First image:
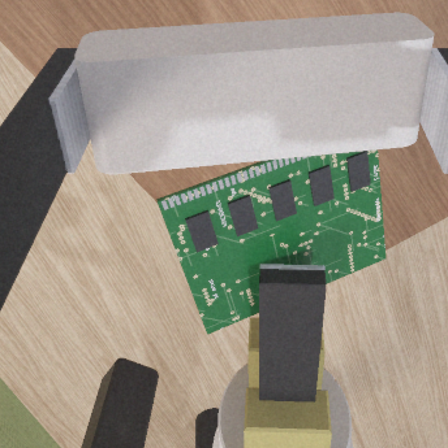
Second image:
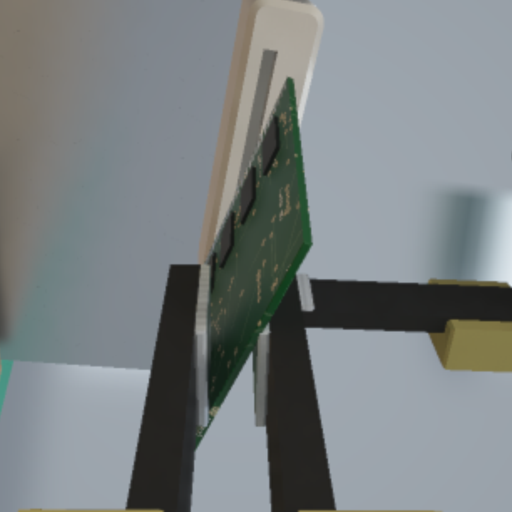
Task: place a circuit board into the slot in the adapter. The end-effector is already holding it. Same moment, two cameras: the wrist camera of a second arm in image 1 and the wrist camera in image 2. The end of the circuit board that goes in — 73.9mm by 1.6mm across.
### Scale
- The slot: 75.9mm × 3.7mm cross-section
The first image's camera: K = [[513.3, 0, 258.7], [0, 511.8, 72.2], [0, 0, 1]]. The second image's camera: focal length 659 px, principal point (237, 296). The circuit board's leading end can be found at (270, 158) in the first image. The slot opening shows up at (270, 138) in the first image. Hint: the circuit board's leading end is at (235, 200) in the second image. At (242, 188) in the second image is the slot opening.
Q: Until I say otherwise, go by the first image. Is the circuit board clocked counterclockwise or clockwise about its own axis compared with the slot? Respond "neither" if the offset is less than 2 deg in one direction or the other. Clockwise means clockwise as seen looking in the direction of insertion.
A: clockwise
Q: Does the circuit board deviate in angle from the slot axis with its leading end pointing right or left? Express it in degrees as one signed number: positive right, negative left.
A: -10
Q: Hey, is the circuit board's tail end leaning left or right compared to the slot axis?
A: right
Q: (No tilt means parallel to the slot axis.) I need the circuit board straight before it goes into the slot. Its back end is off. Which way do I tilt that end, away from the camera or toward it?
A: Toward the camera.
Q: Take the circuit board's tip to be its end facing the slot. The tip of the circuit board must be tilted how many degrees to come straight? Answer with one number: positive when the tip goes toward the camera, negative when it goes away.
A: -3°
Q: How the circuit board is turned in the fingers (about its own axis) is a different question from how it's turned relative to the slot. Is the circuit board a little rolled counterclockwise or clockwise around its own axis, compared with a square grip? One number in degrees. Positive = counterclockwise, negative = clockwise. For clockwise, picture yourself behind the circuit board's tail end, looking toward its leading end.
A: -20
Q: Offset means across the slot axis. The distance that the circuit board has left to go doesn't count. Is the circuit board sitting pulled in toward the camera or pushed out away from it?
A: Pushed out away from the camera, 3 mm.
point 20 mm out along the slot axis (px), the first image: (270, 189)
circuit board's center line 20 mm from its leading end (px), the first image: (280, 204)
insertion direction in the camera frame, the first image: [-0.01, -0.89, -0.46]
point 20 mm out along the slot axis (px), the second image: (246, 216)
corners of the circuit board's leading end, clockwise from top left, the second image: (284, 81), (290, 84), (196, 294), (191, 292)
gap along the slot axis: 10 mm
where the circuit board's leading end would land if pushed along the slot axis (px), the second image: (233, 187)
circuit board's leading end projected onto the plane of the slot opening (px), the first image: (270, 133)
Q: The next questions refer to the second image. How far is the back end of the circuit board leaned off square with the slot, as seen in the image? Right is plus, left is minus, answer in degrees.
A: -4°
